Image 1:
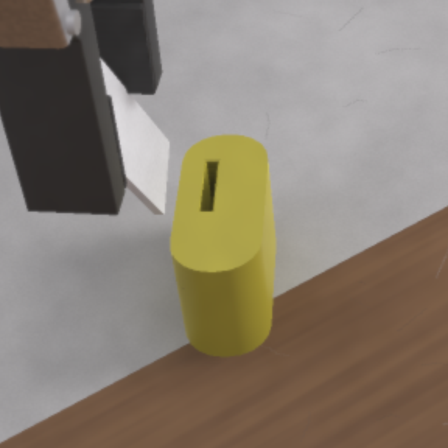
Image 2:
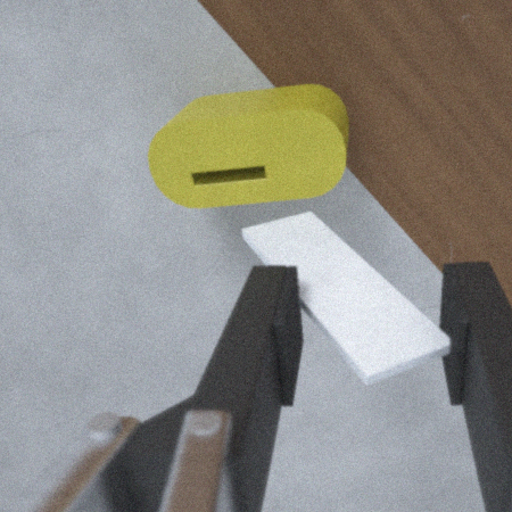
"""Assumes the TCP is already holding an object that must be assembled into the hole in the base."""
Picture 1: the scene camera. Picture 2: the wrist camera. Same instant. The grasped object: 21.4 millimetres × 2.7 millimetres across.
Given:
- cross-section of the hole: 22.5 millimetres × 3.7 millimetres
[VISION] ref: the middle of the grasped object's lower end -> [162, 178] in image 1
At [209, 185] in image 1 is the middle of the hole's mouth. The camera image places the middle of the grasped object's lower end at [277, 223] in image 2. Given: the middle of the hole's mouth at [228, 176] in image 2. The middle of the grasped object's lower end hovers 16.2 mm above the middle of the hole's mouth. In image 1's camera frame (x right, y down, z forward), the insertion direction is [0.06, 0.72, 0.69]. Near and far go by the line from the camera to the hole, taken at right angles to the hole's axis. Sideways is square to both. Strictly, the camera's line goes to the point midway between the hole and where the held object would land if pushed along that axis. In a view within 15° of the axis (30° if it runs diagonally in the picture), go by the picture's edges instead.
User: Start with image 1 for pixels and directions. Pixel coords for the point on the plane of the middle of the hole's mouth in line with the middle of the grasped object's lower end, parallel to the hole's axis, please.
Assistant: [170, 220]
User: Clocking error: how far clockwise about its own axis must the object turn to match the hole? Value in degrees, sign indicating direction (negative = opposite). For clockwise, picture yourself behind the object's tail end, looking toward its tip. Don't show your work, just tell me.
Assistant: -4
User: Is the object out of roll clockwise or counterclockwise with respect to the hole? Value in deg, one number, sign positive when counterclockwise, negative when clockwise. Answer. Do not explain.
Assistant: -4
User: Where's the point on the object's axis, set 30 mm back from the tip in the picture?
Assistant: [127, 140]
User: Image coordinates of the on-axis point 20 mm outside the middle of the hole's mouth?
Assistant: [201, 132]
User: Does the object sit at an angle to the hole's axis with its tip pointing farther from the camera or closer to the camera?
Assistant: Farther
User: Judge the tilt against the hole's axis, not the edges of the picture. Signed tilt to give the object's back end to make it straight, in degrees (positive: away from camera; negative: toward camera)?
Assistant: +28°
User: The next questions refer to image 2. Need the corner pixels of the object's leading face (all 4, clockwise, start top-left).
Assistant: [241, 228], [310, 211], [310, 219], [242, 237]
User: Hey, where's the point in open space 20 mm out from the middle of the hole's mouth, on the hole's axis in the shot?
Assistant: [214, 200]
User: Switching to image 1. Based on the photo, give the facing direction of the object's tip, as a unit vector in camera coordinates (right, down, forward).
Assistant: [0.20, 0.28, 0.94]
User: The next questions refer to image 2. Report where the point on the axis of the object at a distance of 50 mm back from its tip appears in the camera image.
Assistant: [363, 314]
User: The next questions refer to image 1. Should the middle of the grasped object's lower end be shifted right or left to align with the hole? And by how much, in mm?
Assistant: Right, 12.9 mm
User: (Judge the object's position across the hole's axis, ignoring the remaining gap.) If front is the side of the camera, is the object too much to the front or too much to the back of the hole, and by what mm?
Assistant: Too much to the front, 12.8 mm.
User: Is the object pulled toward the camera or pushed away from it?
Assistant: pulled
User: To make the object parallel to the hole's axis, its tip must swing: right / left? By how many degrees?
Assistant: Left, 13 degrees
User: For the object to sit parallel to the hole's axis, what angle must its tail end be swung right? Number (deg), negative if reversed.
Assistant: 13
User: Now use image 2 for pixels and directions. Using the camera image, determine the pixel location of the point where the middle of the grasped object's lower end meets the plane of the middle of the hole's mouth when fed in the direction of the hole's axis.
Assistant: [283, 203]
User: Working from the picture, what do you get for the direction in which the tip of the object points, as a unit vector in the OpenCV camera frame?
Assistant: [-0.47, -0.55, 0.69]
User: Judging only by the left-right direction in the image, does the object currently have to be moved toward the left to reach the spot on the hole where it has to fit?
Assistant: Yes
